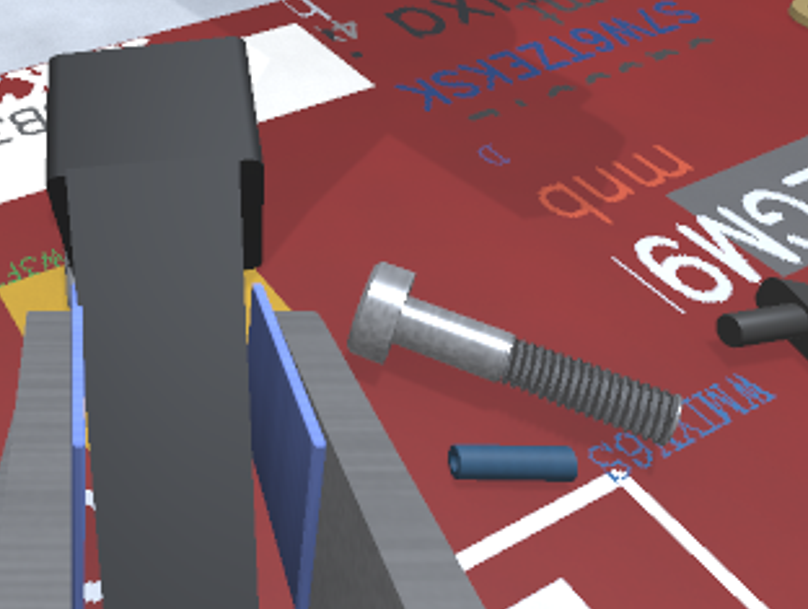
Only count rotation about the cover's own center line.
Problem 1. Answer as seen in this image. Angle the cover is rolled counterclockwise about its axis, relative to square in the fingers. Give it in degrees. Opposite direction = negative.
9

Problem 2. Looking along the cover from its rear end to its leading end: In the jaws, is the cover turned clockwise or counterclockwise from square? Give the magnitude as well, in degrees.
counterclockwise, 9°

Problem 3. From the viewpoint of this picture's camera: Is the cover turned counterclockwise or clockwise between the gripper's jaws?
counterclockwise

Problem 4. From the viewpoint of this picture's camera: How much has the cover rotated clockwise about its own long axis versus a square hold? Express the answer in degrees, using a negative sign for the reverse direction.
-9
